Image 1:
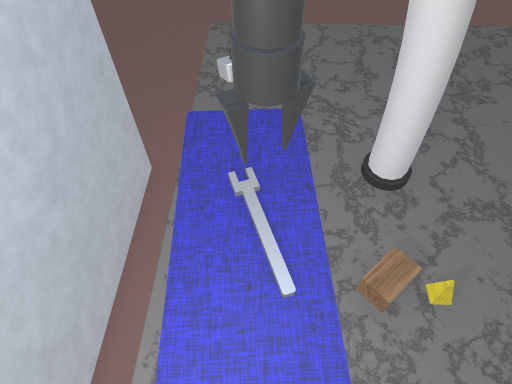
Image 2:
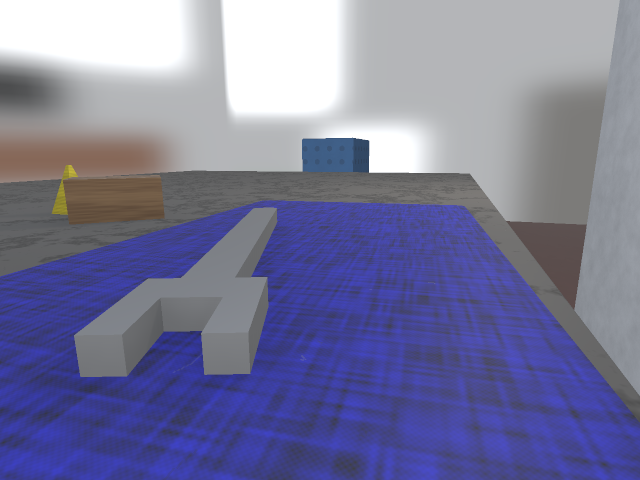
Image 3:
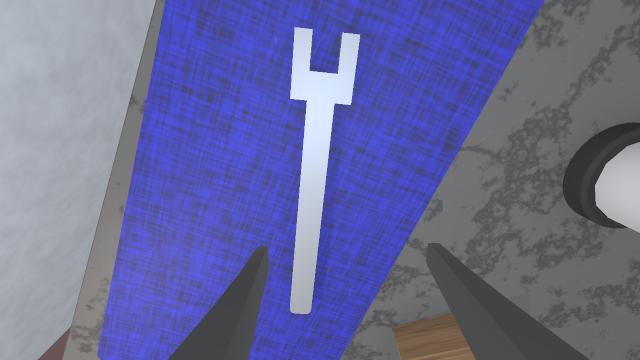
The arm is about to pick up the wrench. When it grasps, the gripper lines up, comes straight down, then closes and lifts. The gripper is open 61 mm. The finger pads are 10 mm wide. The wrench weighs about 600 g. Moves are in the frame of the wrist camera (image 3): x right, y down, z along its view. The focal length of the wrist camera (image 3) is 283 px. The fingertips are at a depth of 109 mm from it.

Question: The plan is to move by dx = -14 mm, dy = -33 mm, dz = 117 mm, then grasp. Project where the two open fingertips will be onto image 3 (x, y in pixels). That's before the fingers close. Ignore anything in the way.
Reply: [277, 175] and [353, 173]

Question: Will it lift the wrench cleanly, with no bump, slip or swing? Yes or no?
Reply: No

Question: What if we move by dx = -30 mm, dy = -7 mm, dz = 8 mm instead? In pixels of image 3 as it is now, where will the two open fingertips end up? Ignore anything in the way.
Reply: [199, 234] and [346, 231]

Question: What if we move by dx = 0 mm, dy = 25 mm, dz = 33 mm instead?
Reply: [280, 287] and [402, 285]

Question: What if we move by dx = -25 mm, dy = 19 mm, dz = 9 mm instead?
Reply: [211, 295] and [358, 292]

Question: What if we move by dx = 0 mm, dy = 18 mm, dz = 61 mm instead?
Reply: [287, 257] and [388, 255]
